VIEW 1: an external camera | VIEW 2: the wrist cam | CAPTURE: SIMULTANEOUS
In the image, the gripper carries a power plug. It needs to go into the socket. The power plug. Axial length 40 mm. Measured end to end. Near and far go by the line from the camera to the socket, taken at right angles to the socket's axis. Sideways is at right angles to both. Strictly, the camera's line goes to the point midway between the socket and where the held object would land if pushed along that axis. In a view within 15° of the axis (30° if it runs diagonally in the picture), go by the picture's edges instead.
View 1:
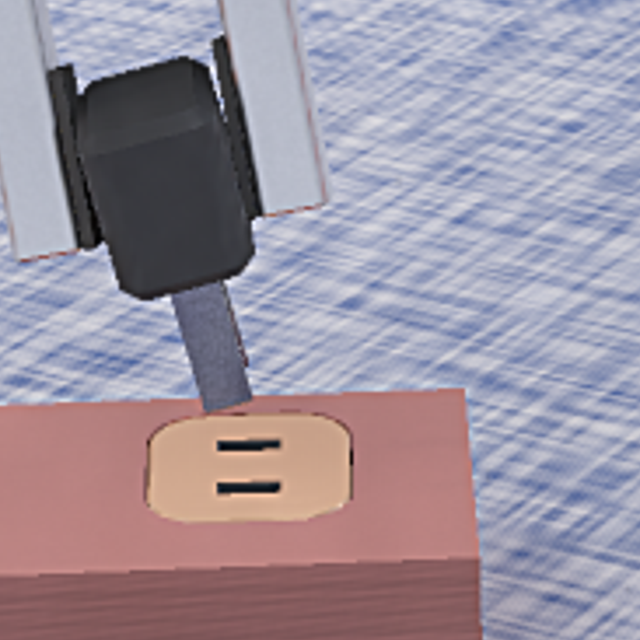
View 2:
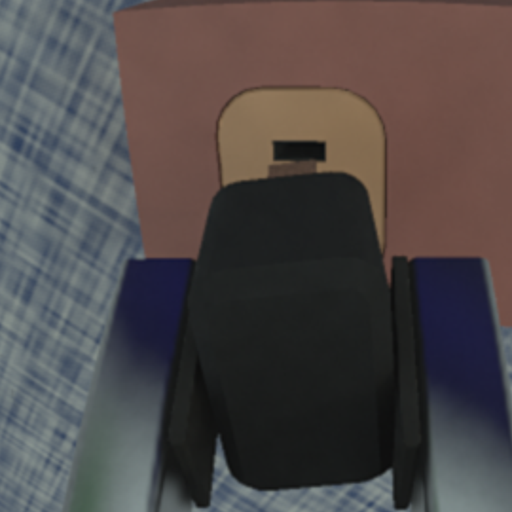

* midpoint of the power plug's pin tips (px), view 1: x=227, y=389
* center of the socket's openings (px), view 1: x=249, y=466
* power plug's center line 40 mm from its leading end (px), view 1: x=140, y=97
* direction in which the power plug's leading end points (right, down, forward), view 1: [0.24, 0.90, 0.36]
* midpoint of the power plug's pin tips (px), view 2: x=298, y=208
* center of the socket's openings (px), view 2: x=301, y=190
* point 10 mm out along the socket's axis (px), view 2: x=285, y=215
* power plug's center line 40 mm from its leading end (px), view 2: x=301, y=399
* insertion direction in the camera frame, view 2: [0.17, -0.53, 0.83]
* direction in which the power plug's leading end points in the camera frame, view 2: [-0.06, -0.58, 0.81]
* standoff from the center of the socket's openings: 1.17 cm
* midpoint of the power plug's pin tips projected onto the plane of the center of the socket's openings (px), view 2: x=315, y=179
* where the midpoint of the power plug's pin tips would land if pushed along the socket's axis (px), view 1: x=231, y=472
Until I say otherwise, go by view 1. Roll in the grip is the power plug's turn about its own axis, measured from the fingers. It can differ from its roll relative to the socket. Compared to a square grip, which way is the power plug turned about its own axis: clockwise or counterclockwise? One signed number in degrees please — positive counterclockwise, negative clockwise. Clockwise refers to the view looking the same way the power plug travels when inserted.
4.2
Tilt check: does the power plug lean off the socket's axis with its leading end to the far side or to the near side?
near side
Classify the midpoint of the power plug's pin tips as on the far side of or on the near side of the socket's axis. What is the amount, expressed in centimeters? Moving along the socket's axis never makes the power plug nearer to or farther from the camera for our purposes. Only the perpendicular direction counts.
near side, 0.18 cm
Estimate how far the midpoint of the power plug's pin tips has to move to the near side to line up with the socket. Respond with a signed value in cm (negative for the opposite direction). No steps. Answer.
-0.18
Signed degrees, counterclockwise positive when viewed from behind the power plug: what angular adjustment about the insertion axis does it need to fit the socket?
-3.1
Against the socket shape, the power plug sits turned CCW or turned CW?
CCW
